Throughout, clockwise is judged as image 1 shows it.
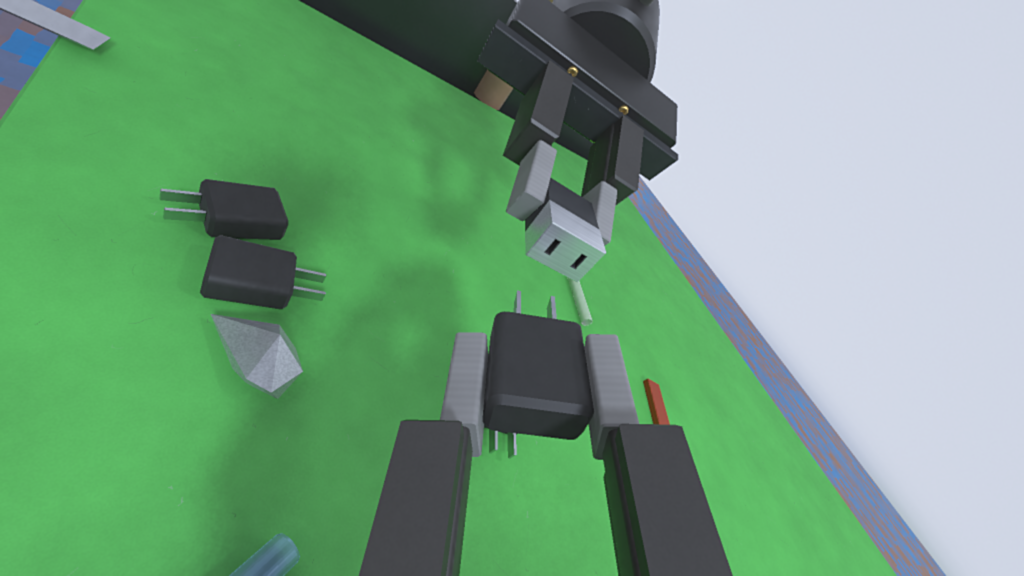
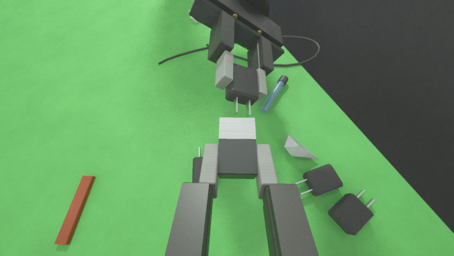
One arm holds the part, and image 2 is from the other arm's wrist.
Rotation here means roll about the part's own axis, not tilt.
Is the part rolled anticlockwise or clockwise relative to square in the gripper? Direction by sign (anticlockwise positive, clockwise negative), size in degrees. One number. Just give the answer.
-11
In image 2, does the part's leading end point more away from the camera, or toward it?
toward
